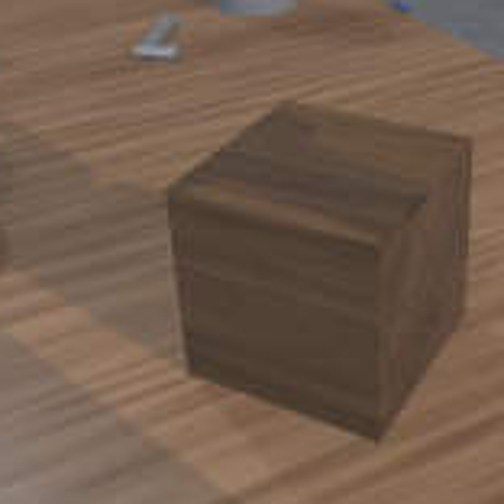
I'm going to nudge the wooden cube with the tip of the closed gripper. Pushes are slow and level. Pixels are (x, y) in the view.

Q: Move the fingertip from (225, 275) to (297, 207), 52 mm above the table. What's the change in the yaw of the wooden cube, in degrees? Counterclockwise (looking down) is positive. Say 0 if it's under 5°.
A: 0
